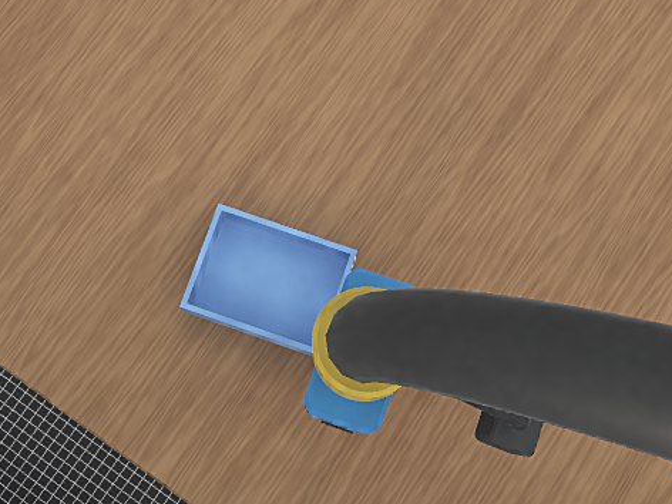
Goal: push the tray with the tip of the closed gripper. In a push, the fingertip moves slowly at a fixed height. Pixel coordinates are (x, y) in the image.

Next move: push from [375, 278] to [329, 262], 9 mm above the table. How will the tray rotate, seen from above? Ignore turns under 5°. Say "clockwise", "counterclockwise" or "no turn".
counterclockwise
